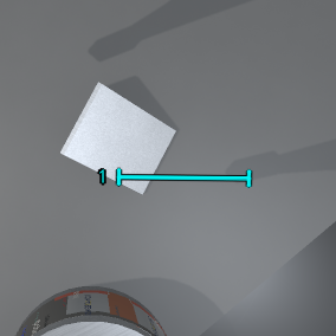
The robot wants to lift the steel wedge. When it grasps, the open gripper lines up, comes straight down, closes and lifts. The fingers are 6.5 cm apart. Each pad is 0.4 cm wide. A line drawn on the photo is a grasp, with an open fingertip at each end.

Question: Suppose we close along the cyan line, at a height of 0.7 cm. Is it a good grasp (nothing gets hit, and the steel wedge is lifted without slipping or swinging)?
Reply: No.
